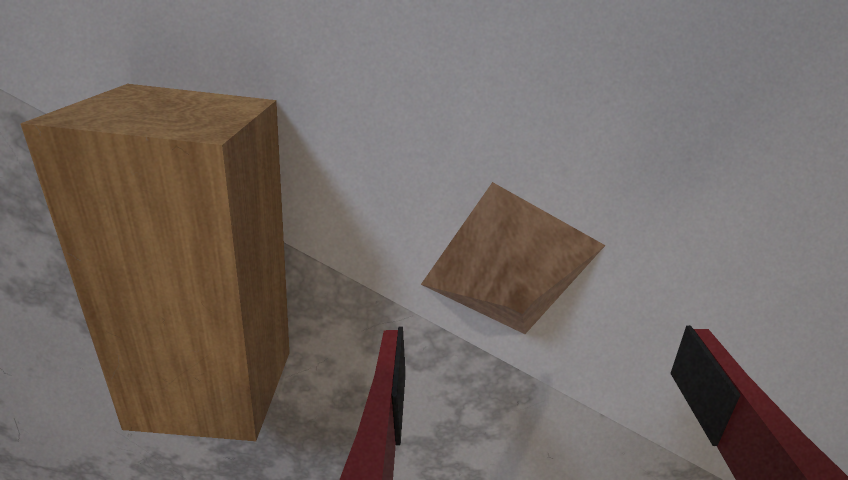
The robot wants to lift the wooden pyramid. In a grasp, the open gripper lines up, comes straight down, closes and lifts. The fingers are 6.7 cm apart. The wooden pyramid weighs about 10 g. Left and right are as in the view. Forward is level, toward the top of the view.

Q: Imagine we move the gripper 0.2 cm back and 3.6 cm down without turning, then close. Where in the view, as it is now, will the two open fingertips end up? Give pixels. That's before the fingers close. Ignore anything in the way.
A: [411, 276] and [624, 275]

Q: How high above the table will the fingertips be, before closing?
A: 1.3 cm

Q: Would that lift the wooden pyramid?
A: No

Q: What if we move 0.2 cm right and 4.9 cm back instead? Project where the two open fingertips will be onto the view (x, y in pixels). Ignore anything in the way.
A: [415, 471] and [640, 472]

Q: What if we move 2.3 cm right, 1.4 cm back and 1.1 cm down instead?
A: [488, 359] and [728, 358]

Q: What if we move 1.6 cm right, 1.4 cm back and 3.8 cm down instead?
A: [460, 302] and [664, 301]
